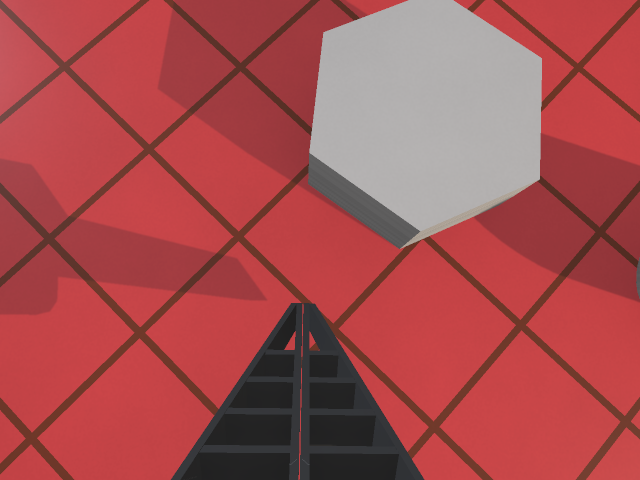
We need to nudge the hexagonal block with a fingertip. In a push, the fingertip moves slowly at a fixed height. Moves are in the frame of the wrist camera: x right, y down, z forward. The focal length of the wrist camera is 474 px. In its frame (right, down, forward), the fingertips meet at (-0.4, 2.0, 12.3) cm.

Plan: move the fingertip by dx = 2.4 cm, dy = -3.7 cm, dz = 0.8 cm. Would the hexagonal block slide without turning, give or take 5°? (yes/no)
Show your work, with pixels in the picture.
The push goes from (302, 316) to (389, 179).
In the picture, it goes mostly up.
The center of mass is at (417, 125). Projected to the push's height, it's at (415, 129).
The push's line passes through the center of mass.
Pushing up, through the center of mass, slides it with almost no turn.
Answer: yes

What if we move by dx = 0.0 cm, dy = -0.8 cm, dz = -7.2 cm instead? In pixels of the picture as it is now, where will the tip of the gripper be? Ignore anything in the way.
(278, 345)
